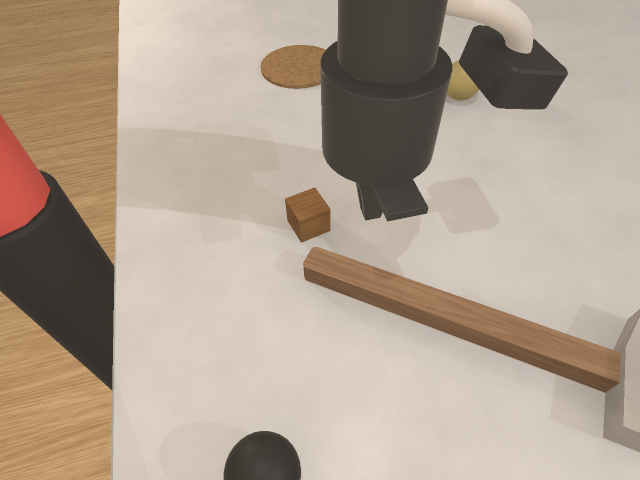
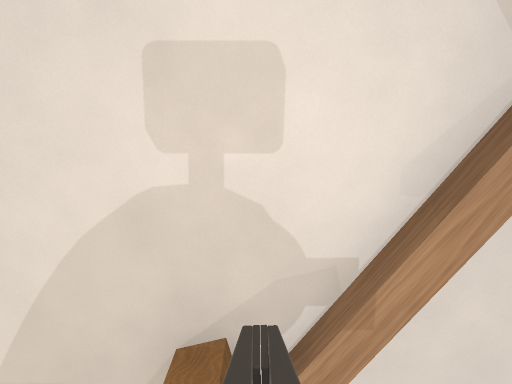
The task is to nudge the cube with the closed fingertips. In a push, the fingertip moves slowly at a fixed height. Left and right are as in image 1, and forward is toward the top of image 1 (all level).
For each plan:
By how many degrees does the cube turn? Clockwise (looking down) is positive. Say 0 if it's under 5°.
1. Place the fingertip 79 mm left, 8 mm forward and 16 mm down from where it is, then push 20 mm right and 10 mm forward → 16
